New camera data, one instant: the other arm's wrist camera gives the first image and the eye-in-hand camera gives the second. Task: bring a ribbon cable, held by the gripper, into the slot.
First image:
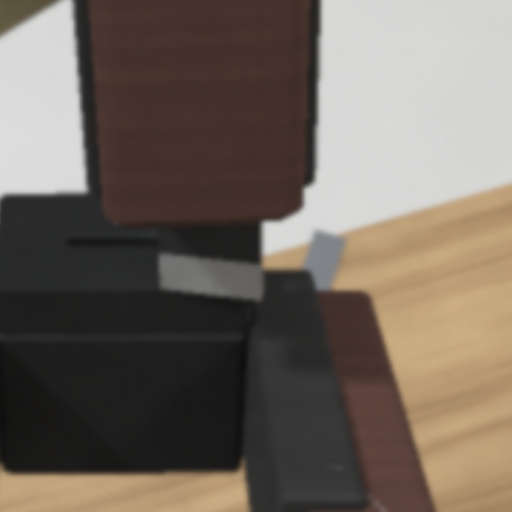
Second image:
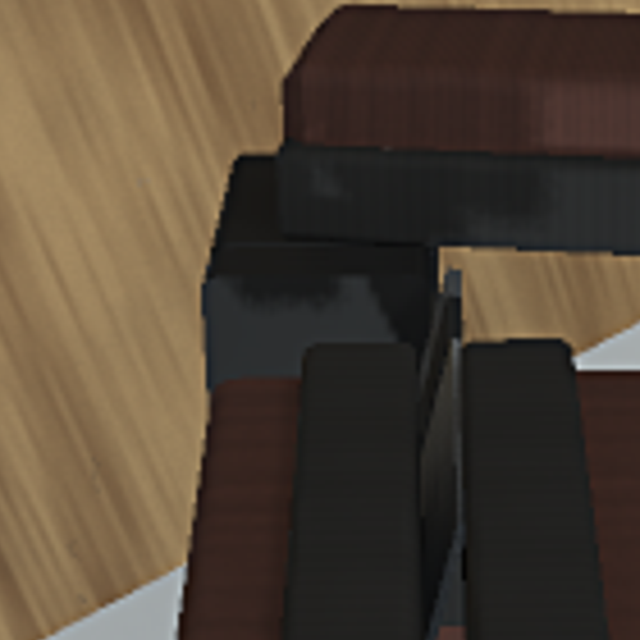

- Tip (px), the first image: (211, 290)
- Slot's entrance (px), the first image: (119, 239)
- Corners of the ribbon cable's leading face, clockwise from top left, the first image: (163, 281), (262, 293), (260, 300), (160, 288)
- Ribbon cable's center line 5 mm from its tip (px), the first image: (210, 247)
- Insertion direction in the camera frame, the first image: [0.02, 0.82, 0.57]
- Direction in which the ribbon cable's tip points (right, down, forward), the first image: [0.06, 0.81, 0.59]
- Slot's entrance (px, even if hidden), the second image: (321, 431)
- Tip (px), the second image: (438, 326)
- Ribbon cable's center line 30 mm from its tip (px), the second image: (444, 572)
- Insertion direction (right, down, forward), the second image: [0.04, -0.38, 0.92]
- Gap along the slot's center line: 0.3 mm
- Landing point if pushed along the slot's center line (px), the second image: (438, 324)
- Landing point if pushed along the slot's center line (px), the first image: (211, 293)

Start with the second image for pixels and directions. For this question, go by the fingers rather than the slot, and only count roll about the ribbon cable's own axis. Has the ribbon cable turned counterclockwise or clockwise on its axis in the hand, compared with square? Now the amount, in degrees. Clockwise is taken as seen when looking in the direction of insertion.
Clockwise, 14°

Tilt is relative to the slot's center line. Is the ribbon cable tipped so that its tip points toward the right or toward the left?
Its tip points toward the left.

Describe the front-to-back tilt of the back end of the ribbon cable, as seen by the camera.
Leaning away from the camera

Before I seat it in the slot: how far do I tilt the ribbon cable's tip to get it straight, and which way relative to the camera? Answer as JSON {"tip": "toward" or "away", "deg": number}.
{"tip": "away", "deg": 2}

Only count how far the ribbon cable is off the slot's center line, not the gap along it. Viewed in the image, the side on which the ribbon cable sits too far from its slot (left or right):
Right

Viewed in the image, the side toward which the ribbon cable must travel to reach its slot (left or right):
Left

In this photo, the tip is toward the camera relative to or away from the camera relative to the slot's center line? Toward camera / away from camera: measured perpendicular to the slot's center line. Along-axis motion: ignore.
Toward

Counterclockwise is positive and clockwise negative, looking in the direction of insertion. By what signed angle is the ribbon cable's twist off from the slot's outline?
-14°

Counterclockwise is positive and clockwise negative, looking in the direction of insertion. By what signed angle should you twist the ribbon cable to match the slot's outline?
+14°

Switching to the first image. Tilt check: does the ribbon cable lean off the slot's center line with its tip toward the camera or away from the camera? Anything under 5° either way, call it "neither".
neither
